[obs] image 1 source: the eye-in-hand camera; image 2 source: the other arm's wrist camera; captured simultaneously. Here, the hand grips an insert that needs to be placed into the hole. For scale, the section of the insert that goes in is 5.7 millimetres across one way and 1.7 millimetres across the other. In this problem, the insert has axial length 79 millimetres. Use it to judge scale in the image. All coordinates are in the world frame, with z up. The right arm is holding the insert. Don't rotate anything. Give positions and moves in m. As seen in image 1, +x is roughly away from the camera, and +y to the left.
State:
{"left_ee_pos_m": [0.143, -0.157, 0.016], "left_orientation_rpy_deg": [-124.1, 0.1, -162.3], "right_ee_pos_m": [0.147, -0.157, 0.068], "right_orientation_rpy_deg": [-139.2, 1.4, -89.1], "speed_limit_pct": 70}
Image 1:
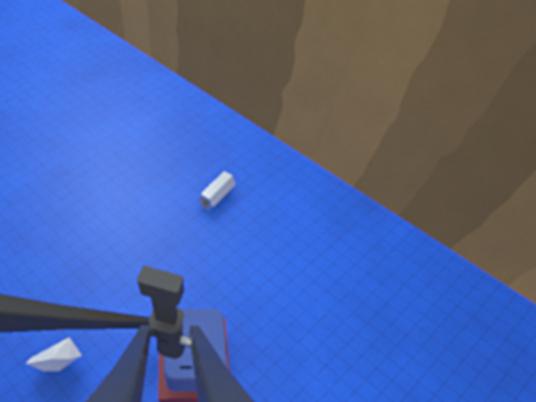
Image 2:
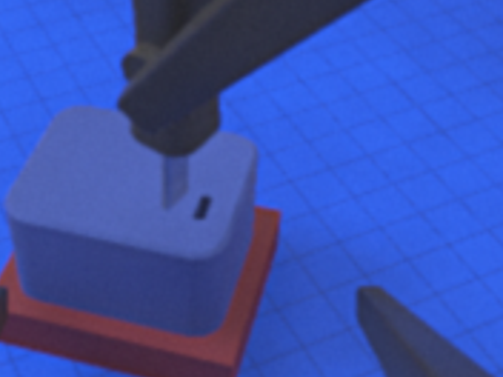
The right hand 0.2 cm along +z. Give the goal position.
[0.147, -0.157, 0.070]
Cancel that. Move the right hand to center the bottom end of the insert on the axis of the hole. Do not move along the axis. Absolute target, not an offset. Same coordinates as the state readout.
[0.144, -0.163, 0.068]
